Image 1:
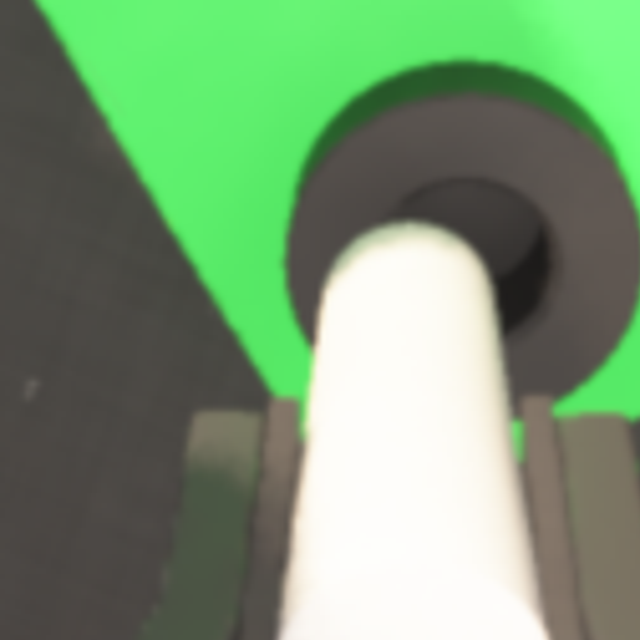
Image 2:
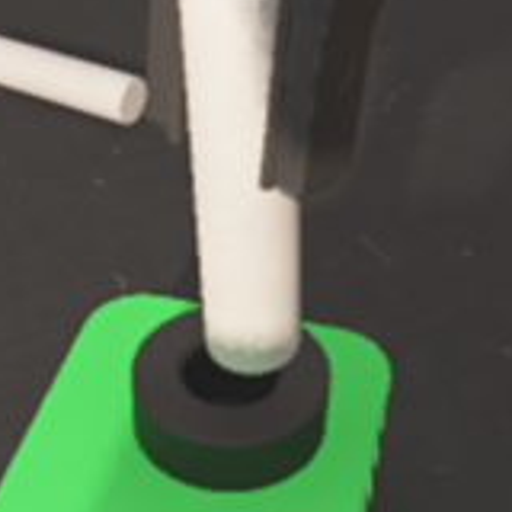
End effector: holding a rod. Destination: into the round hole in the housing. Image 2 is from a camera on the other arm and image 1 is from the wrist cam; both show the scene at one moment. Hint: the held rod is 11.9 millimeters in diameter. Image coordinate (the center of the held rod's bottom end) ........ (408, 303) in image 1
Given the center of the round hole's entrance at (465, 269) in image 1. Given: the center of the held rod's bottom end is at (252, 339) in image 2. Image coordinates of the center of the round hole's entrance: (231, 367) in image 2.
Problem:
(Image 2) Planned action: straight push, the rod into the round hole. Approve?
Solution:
No. Tilt the rod's back end 3 degrees right and 3 degrees farther from the camera, pivoting on its leading end. Move the rod 2.8 mm left and 3.4 mm farther from the camera. Then slide it straight in.
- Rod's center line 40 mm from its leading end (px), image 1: (411, 553)
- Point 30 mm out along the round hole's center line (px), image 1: (480, 449)
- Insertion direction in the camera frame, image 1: [0.00, -0.16, 0.99]
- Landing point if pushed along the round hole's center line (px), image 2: (250, 386)
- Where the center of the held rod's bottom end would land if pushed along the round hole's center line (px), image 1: (408, 260)
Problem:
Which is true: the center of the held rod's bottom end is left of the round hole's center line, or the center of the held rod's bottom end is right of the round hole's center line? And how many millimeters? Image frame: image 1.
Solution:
Left, 4.3 mm
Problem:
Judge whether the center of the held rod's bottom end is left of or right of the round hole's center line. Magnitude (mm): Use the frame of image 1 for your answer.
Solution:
Left, 4.3 mm
